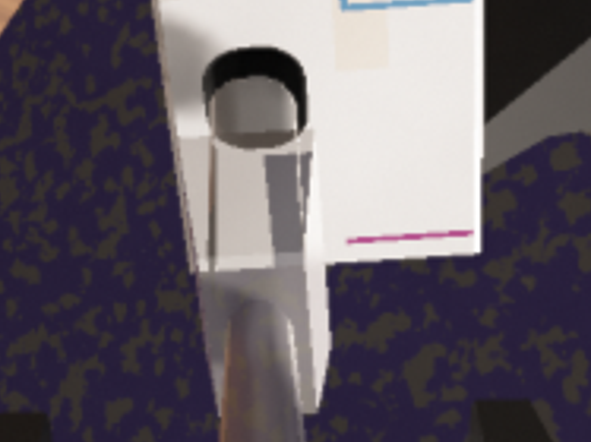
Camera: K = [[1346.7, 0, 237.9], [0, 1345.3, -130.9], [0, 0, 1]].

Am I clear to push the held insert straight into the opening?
Yes. It's lined up and straight, so guide it straight in.
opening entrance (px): [255, 98]
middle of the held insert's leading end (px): [254, 120]
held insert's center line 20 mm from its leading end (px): [258, 275]
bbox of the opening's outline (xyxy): [209, 51, 301, 144]
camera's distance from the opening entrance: 13.6 cm
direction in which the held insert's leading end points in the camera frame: [-0.01, -0.50, 0.87]
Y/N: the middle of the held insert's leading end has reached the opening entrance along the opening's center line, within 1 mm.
no
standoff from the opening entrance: 3.2 mm
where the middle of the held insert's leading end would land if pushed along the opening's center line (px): [253, 99]
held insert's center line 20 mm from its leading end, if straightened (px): [258, 276]
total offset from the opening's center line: 0.3 mm
